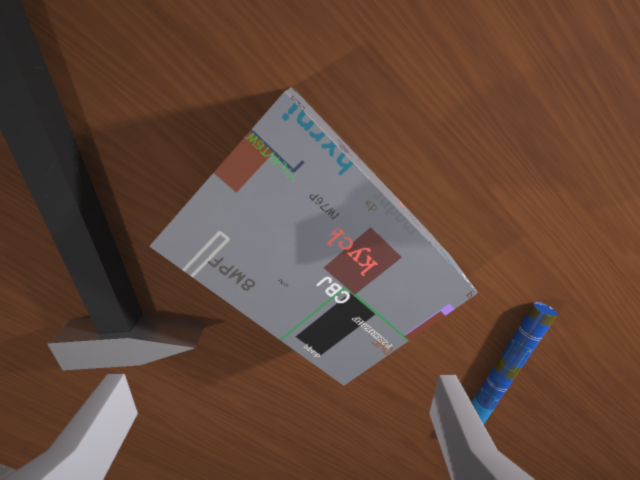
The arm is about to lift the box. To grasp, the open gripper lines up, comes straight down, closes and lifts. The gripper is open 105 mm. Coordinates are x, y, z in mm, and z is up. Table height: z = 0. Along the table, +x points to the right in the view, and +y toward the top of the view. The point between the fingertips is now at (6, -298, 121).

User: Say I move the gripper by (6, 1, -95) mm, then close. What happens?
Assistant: A finger hits the box on the way in.

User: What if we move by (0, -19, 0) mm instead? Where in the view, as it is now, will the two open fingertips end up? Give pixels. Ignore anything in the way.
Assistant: (144, 430) and (426, 430)

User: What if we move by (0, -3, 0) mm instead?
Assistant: (133, 401) and (432, 401)

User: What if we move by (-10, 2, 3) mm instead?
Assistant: (95, 397) and (408, 398)

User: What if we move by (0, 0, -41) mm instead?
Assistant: (175, 317) and (406, 319)
